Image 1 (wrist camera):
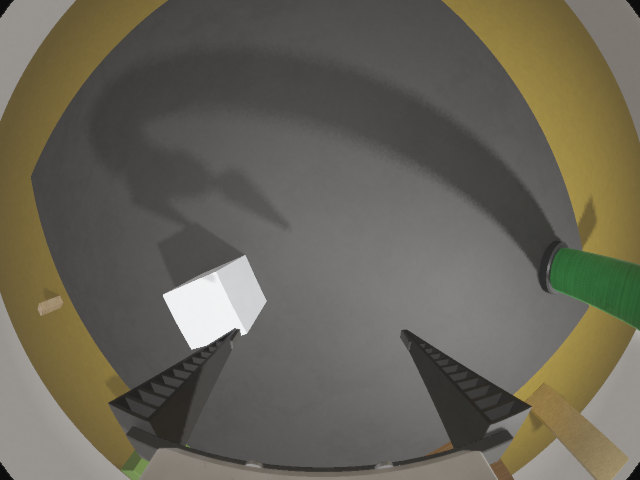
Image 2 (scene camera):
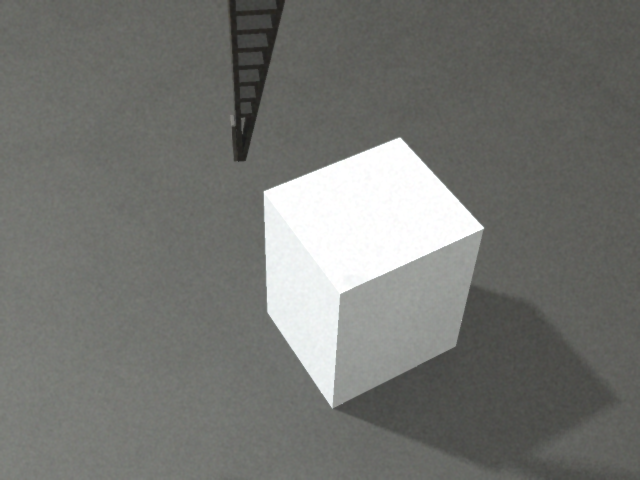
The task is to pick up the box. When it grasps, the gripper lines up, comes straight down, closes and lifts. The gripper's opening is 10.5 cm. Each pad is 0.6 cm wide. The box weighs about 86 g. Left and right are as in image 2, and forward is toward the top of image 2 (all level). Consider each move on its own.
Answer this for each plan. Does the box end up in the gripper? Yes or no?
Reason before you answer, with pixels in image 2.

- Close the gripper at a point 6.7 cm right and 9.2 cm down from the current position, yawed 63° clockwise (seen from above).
Open fingertips: (214, 248) and (350, 416)
Their height above the table: 3.9 cm
Way in: clear.
Between the pads: nothing. They close 0.8 cm to the side of it.
Answer: No

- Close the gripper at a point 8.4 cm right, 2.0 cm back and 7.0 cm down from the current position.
Open fingertips: (183, 346) and (448, 320)
Their height above the table: 6.1 cm
Way in: clear.
The fingers overlap it by 2.2 cm from their tips.
They only catch its edge, so the first finger pushes it aside.
Answer: No
